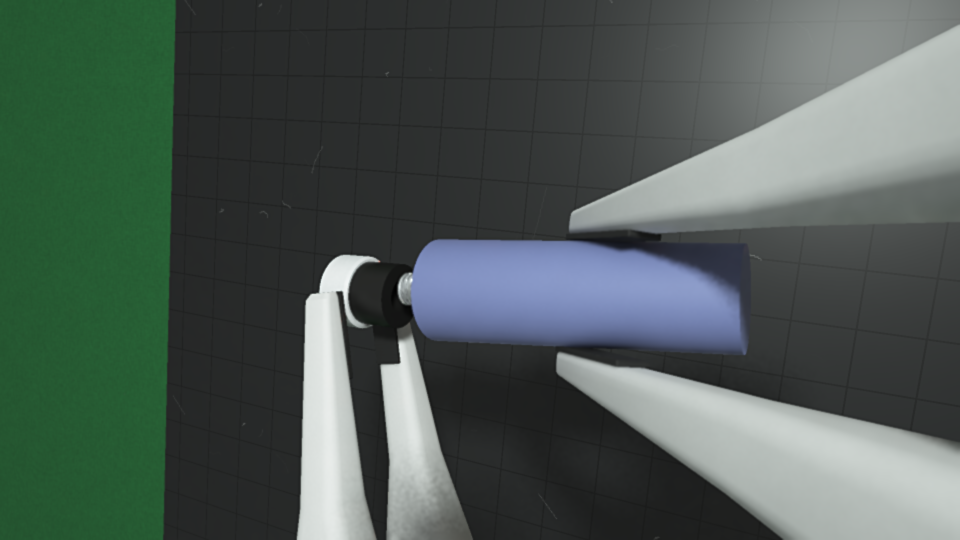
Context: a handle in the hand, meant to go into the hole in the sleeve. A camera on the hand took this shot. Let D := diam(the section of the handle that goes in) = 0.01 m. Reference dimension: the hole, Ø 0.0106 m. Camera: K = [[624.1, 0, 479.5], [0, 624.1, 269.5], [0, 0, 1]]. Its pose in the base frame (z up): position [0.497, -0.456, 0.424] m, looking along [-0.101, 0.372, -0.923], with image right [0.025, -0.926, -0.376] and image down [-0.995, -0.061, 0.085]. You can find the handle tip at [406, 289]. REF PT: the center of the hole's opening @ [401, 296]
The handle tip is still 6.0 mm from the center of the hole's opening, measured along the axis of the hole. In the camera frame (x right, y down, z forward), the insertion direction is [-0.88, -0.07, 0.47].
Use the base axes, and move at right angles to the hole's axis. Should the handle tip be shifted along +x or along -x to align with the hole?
-x
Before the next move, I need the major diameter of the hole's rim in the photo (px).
33
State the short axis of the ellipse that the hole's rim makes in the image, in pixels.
19
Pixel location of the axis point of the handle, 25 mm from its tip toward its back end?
[479, 291]
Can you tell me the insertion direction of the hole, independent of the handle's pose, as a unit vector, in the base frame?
[0.00, 0.99, -0.11]
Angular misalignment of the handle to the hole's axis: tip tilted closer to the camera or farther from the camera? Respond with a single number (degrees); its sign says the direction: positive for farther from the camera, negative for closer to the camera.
0
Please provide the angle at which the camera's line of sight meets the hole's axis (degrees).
55
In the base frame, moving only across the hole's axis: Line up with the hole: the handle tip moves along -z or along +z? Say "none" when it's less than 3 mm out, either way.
-z
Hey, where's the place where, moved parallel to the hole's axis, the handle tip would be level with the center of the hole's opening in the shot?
[390, 287]
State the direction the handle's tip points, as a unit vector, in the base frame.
[-0.06, 0.99, -0.11]
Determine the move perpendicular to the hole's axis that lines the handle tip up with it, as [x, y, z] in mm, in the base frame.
[-3.4, -0.6, -5.4]
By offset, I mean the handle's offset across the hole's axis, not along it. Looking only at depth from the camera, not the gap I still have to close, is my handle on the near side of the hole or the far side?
It's on the near side.
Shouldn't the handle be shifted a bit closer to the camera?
No
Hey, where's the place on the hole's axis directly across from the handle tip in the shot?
[416, 297]
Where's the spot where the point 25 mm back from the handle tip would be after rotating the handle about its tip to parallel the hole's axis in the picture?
[478, 296]
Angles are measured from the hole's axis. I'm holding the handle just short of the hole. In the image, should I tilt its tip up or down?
Up
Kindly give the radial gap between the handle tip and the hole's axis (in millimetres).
6.4
